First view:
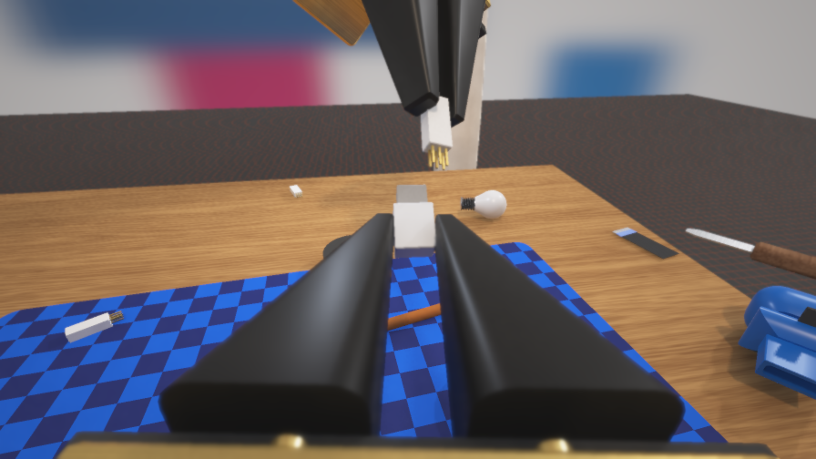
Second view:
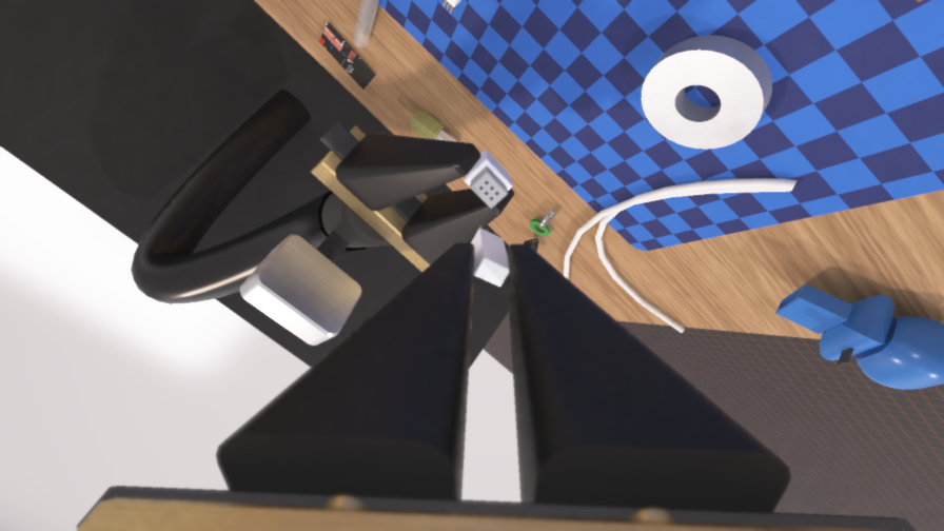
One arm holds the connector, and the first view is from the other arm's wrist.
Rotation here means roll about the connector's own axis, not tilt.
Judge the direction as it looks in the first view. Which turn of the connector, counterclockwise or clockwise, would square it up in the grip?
clockwise

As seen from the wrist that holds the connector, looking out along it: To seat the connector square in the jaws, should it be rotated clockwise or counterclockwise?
counterclockwise

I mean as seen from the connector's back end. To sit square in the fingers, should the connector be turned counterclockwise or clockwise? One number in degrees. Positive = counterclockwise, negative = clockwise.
+27
